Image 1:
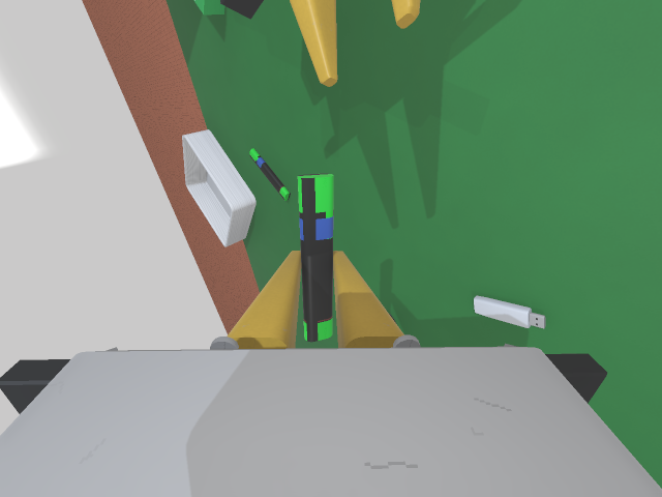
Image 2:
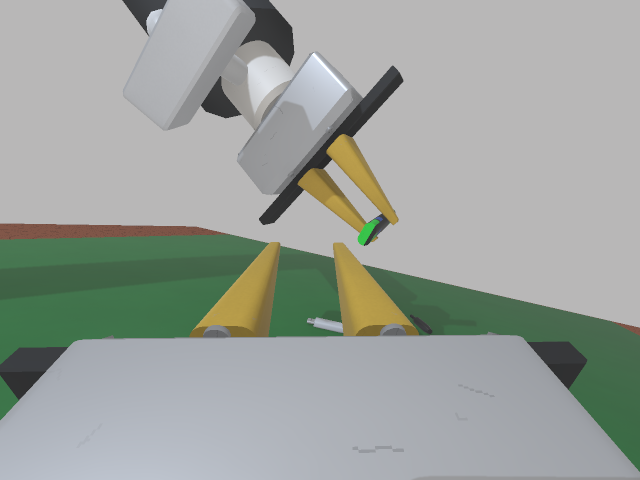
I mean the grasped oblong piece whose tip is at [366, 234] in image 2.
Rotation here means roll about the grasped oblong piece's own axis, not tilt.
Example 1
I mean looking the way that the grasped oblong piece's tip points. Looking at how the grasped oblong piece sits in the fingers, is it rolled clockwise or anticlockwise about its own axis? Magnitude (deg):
Clockwise, 17.9 deg
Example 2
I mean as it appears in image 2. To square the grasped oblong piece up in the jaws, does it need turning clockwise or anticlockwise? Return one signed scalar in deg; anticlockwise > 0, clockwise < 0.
-17.9
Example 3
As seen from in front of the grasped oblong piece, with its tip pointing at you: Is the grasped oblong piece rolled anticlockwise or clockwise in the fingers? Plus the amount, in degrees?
Anticlockwise, 17.9 deg
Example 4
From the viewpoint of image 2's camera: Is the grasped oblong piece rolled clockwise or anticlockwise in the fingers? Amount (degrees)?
Anticlockwise, 17.9 deg
